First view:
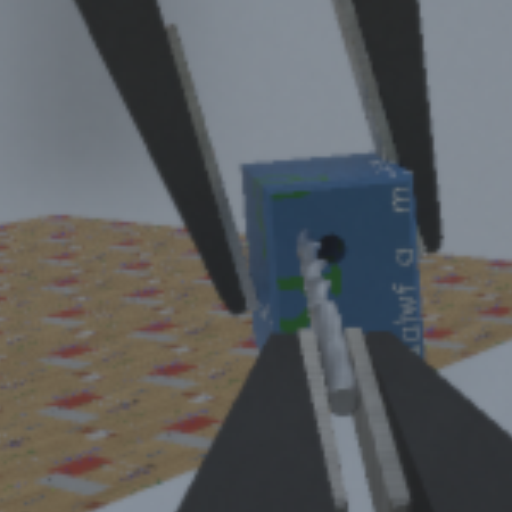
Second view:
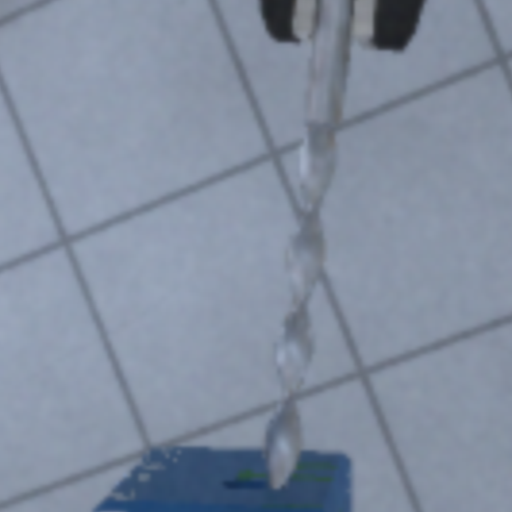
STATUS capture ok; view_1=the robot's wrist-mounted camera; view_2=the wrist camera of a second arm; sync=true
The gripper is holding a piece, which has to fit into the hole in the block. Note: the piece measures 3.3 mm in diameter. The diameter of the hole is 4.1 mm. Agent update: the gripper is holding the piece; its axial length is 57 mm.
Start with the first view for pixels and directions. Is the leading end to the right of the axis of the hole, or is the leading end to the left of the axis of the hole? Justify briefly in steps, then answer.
Leading end at (307, 239), hole at (331, 249)
Gap along the axis ≈ 0.3 mm
Pushed straight in, it lands at (307, 239)
Its miss has a component of 24.0 px to the left
Scale that way ≈ 7.47 px/mm
Offset = 24.0 / 7.47 = 3.2 mm
Answer: Left

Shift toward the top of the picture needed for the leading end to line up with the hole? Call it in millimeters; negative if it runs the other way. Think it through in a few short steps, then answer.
Leading end at (307, 239), hole at (331, 249)
Gap along the axis ≈ 0.3 mm
Pushed straight in, it lands at (307, 239)
Its miss has a component of 10.7 px toward the top of the picture
Scale that way ≈ 7.51 px/mm
Offset = 10.7 / 7.51 = 1.4 mm
Answer: -1.4

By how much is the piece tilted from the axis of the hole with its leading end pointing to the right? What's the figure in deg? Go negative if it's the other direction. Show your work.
Leading end at (307, 239)
50 mm back along its center line: (337, 375)
If it were straight, that would be at (386, 325)
The difference has a component of 48.2 px to the left
At about 9.92 px/mm, that's 48.2 / 9.92 = 4.9 mm
Its rear end leans asin(4.9 / 50) = 6° that way, so its leading end points to the right
Answer: 6

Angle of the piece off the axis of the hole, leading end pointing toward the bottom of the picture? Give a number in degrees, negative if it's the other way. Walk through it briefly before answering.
Leading end at (307, 239)
50 mm back along its center line: (337, 375)
If it were straight, that would be at (386, 325)
The difference has a component of 50.2 px toward the bottom of the picture
At about 9.98 px/mm, that's 50.2 / 9.98 = 5.0 mm
Its rear end leans asin(5.0 / 50) = 6° that way, so its leading end points toward the top of the picture
Answer: -6
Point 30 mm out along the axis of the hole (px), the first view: (377, 296)
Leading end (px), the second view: (277, 486)
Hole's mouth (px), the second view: (244, 484)
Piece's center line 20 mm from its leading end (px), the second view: (305, 258)
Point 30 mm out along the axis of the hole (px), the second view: (246, 144)
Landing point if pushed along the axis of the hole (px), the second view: (277, 490)
